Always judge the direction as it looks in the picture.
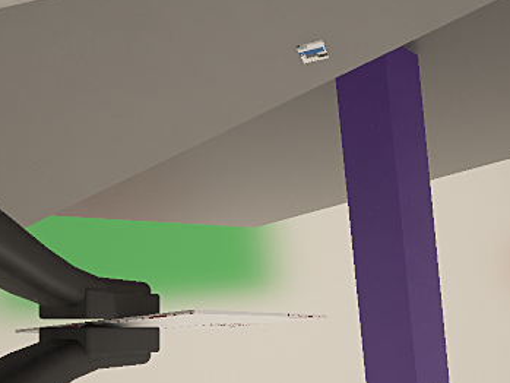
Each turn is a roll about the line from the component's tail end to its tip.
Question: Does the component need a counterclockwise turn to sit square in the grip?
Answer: no
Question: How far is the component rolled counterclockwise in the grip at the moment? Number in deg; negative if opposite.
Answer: 4.9
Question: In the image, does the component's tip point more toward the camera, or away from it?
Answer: away
